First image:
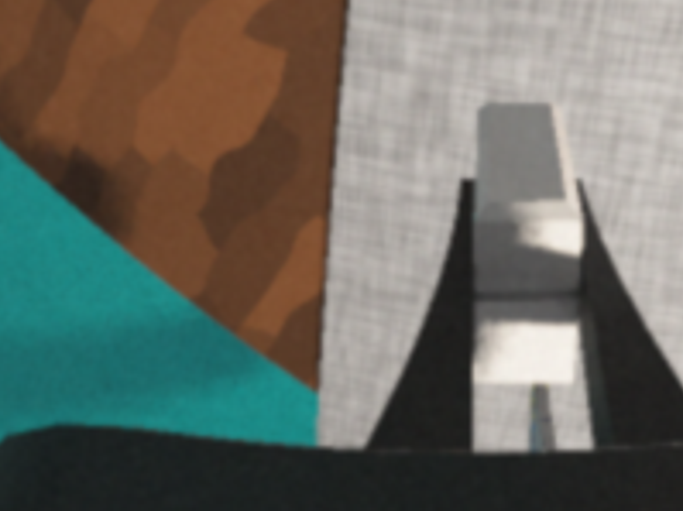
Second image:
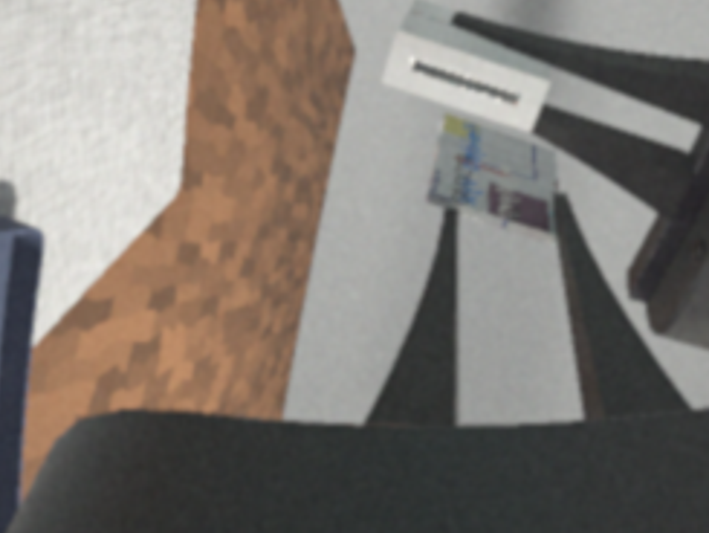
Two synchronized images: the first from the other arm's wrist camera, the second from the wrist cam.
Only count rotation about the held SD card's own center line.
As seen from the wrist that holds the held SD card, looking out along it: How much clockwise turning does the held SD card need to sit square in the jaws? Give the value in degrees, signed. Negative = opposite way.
-21.5
